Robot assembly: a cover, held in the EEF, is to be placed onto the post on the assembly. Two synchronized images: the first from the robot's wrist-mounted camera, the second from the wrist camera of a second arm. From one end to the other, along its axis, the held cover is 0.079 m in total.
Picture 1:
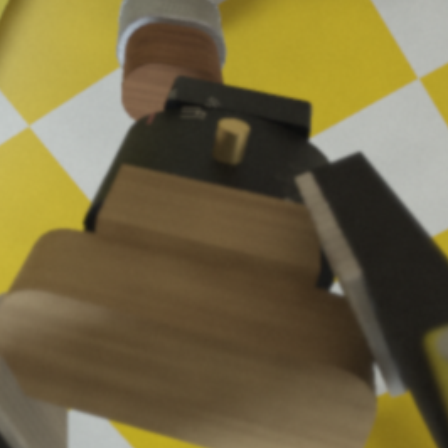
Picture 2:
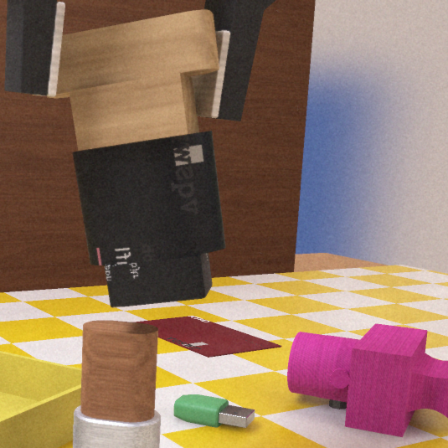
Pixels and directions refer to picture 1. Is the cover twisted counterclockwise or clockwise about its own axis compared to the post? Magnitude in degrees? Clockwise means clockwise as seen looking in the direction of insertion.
1° counterclockwise

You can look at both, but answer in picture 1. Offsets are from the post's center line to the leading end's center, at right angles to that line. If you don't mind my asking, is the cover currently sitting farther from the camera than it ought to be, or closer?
farther

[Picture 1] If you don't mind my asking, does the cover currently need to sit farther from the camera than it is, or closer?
closer

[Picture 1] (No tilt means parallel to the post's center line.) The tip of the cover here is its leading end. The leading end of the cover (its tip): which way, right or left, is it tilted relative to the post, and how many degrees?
Right, 10°

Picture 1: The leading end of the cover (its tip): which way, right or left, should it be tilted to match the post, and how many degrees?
Left, 10°

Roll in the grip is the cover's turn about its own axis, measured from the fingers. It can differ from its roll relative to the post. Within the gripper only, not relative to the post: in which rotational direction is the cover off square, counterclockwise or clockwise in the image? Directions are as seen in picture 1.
Clockwise
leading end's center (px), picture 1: (234, 130)
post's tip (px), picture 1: (173, 98)
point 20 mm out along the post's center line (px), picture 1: (175, 138)
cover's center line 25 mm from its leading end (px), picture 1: (220, 187)
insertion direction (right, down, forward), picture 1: [0.09, -0.47, 0.88]
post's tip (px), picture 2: (120, 326)
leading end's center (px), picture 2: (162, 296)
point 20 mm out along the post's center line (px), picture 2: (122, 263)
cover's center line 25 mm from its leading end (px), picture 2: (151, 215)
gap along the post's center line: 0.0109 m
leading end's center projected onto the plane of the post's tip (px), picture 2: (161, 331)
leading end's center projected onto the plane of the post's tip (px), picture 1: (230, 109)
